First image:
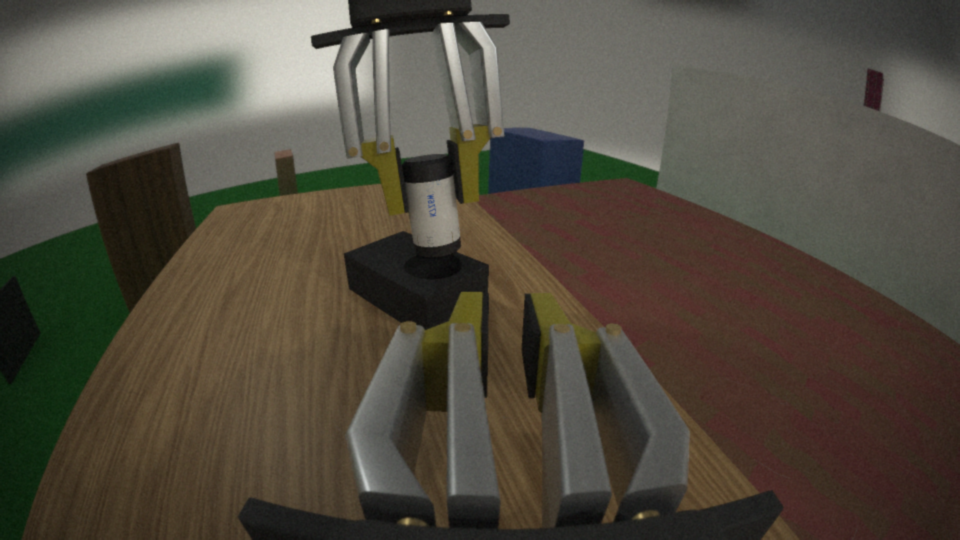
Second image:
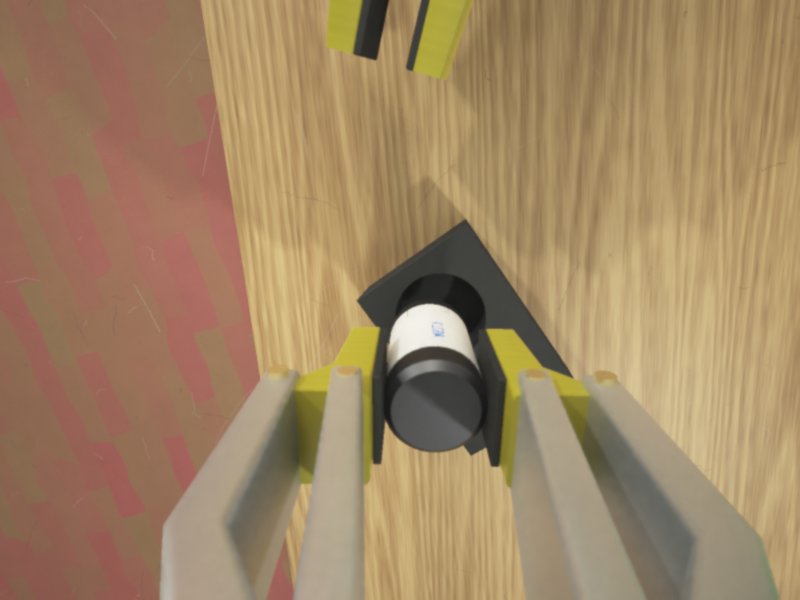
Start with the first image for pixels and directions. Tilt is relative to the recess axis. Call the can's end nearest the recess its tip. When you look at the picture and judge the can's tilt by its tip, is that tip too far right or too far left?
The tip is too far right.

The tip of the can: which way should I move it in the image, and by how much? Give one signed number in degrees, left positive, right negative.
6°

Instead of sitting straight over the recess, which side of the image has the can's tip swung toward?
Right

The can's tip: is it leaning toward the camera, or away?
toward

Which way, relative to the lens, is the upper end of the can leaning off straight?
Away from the lens

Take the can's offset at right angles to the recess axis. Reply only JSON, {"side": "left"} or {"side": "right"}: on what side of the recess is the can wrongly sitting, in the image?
{"side": "right"}

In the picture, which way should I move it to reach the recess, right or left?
left

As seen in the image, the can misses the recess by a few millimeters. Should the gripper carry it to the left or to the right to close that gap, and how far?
To the left, 3 mm

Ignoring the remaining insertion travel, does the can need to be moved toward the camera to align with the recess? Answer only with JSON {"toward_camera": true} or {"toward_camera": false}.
{"toward_camera": true}

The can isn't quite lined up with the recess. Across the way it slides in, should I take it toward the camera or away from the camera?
toward

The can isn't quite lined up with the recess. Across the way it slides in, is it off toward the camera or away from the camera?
away
